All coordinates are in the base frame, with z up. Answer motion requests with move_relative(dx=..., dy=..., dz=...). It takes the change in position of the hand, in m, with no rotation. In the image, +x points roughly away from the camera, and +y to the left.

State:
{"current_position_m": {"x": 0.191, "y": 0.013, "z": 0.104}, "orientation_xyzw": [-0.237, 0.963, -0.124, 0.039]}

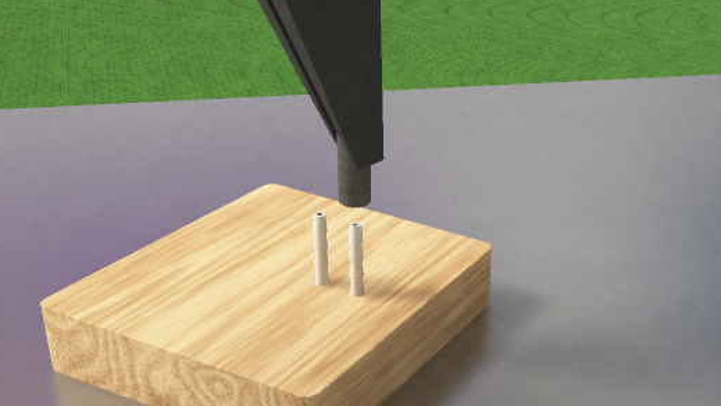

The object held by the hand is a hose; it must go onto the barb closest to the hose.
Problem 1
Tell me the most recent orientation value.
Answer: [-0.237, 0.963, -0.124, 0.039]
